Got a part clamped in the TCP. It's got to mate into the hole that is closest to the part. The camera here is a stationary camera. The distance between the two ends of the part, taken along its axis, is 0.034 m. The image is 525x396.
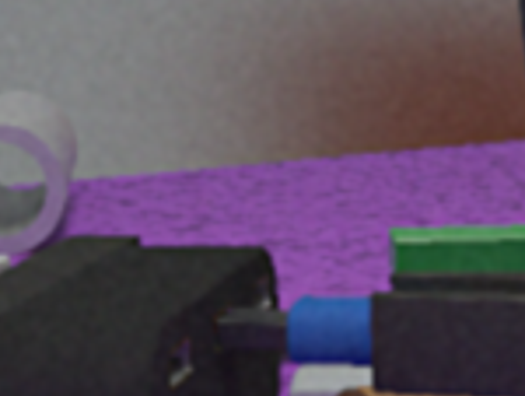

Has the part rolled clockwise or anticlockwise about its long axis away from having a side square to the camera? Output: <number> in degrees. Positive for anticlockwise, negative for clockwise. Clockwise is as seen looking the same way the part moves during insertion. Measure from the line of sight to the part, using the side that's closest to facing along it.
11
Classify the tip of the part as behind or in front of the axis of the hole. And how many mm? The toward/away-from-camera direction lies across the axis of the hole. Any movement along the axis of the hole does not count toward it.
Unclear from this view: probably between 7.0 mm in front and 4.0 mm behind. I'd look again from closer, or from another side.
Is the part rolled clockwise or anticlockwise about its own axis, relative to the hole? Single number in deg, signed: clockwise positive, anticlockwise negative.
0
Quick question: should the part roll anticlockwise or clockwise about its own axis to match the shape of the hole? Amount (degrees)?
0 degrees
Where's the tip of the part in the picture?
(224, 327)
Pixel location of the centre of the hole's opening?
(223, 327)
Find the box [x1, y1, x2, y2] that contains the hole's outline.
[214, 306, 232, 349]
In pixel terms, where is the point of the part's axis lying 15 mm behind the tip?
(314, 330)
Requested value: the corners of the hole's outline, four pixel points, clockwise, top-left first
(214, 319), (231, 306), (232, 335), (215, 349)
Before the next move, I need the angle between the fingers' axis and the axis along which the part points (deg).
0
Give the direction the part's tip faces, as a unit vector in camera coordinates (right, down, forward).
[-0.93, 0.02, 0.36]
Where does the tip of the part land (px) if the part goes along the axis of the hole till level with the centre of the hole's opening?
(223, 327)
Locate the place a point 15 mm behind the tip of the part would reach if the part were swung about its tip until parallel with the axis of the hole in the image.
(314, 329)
